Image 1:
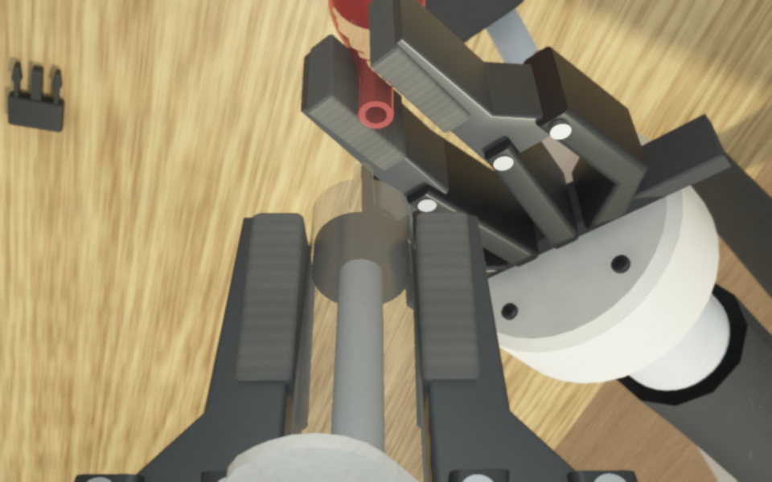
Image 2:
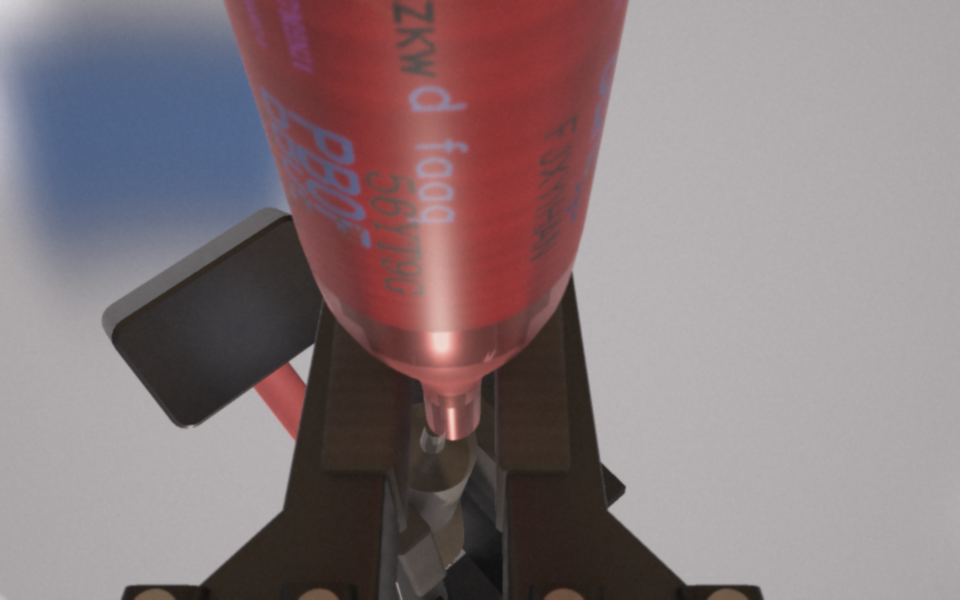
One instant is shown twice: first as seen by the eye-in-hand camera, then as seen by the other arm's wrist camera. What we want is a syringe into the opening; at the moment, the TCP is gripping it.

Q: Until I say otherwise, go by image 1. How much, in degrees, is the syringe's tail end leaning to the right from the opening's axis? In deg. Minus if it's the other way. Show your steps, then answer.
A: Tip at (363,170)
50 mm back along its center line: (358,408)
If it were straight, that would be at (356,434)
The difference has a component of 1.5 px to the right
At about 7.7 px/mm, that's 1.5 / 7.7 = 0.2 mm
Its tail end leans asin(0.2 / 50) = 0° that way
So: 0

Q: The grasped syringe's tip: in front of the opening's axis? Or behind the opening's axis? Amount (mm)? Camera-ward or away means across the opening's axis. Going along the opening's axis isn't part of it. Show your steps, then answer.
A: Image 1: tip at (363,170), opening at (375,115)
Image 2: tip at (435,426), opening at (453,414)
Let g be the gap along the axis, d the offset away from image 1's camera, and s the offset to the right in image 1
s ≈ -2.3 mm
In image 1 it looks 9.7 mm out along the axis: 0.65 g + 0.76 d + 0.01 s = 9.7
In image 2 it looks -3.0 mm across the axis (right is positive): 0.62 d - 0.78 s = -3.0
Solving: g = 24.0 mm, d = -7.7 mm
So: 7.7 mm in front

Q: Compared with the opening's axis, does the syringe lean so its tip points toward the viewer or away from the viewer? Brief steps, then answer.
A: Tip at (363,170)
50 mm back along its center line: (358,408)
If it were straight, that would be at (356,434)
The difference has a component of 22.9 px toward the viewer
At about 3.37 px/mm, that's 22.9 / 3.37 = 6.8 mm
Its tail end leans asin(6.8 / 50) = 8° that way, so its tip points away from the viewer
So: Away
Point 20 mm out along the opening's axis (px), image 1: (375,183)
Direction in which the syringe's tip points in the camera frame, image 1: [-0.01, -0.68, 0.74]
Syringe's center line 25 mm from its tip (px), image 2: (428,461)
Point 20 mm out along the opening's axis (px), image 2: (455,461)
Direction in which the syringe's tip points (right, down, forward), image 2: [0.10, -0.39, -0.91]
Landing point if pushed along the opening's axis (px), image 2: (428,365)
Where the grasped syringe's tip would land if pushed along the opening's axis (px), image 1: (365,84)

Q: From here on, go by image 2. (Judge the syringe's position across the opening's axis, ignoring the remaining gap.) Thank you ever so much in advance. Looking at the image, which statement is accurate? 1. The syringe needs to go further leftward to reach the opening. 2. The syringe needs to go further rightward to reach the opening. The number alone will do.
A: 2

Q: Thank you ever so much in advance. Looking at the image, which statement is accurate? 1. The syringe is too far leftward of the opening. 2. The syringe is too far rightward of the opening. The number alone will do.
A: 1
